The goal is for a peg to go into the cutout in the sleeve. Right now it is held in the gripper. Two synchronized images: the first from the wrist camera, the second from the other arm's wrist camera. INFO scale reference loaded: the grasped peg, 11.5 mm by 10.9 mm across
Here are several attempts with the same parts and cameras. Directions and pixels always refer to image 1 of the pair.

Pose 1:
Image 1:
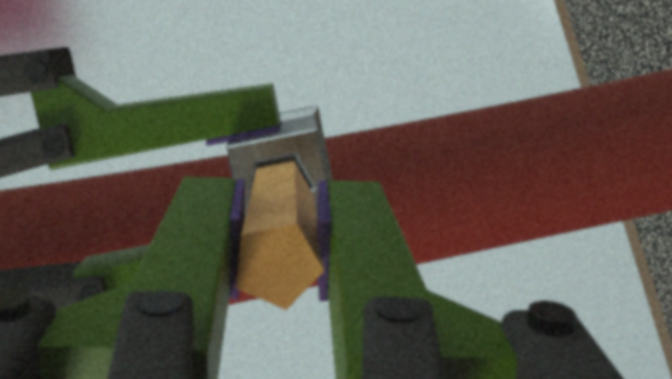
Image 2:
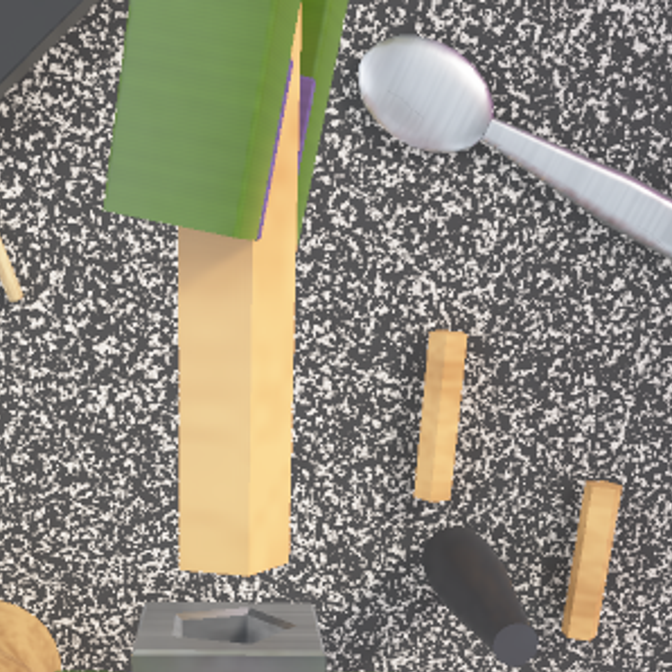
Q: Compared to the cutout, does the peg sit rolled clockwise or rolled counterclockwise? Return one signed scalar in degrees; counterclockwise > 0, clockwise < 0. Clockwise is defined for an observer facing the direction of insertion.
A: 0
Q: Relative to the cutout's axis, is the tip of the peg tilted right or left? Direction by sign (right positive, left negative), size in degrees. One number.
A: 0
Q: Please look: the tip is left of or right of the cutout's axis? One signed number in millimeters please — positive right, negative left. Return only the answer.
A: 0.0
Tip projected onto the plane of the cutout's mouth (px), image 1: [281, 184]

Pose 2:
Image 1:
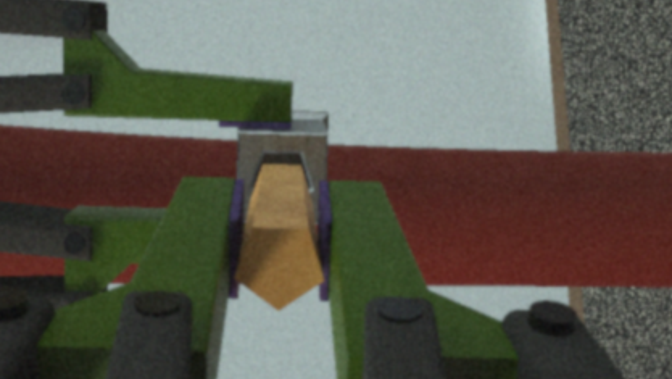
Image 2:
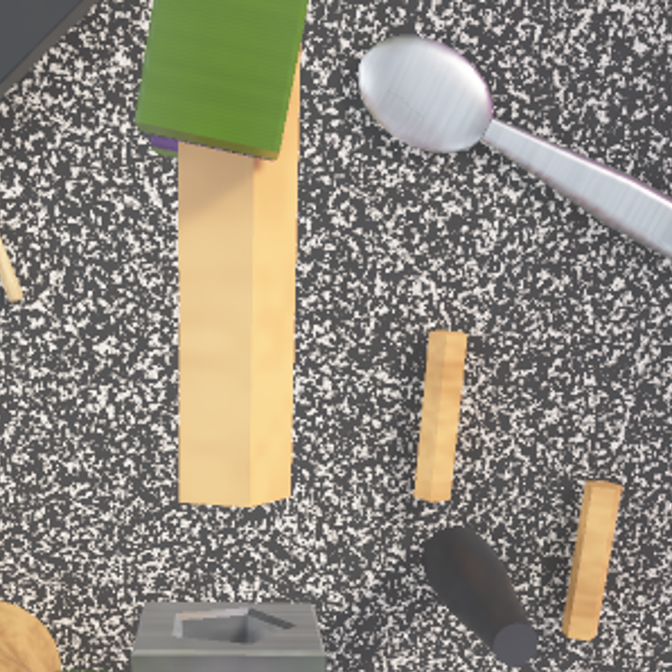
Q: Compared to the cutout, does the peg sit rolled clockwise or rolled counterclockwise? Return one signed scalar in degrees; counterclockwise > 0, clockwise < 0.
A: 0
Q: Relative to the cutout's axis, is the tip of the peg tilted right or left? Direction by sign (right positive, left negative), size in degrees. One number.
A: 0
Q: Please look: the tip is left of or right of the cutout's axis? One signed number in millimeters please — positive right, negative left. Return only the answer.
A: 0.0
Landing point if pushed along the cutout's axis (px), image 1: [281, 178]

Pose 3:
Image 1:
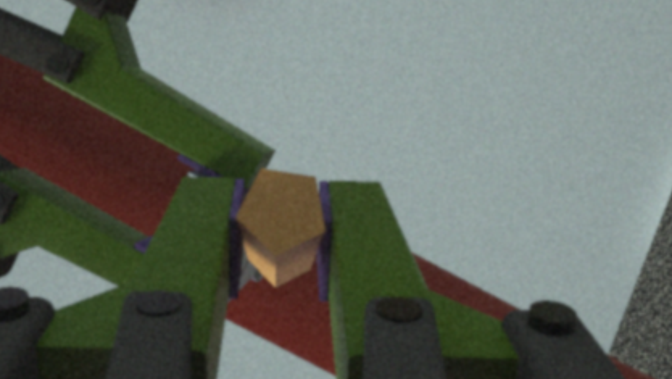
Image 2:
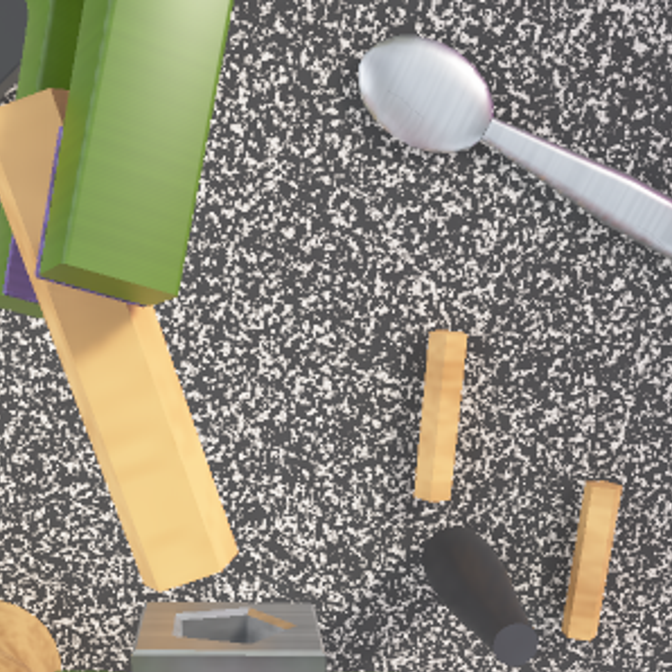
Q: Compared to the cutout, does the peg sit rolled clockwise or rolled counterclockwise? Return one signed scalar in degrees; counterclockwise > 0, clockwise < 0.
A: 19
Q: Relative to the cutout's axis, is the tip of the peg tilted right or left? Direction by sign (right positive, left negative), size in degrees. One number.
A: -9
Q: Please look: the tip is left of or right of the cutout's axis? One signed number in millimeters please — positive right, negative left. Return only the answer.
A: 14.4
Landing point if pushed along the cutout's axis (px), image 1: [282, 252]
